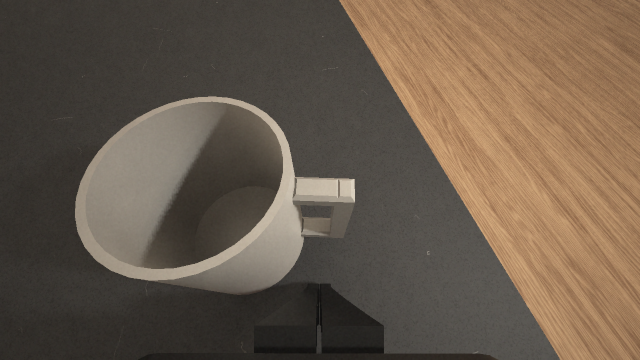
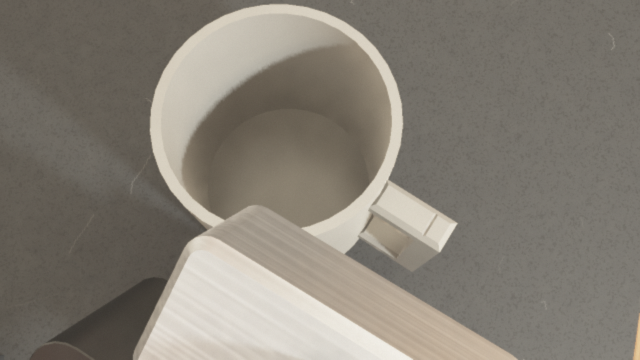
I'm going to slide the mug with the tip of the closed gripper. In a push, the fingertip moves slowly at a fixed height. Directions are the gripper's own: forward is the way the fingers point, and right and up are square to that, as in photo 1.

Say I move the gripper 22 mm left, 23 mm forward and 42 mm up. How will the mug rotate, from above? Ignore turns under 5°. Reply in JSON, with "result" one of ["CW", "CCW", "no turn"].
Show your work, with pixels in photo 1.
The push goes from [319, 292] to [290, 222].
In photo 1, it goes mostly up.
The center of mass is at [241, 215]. Projected to the push's height, it's at [255, 231].
The push's line passes right of the center of mass.
Pushing up, right of the center of mass, turns it counterclockwise.
Answer: {"result": "CCW"}
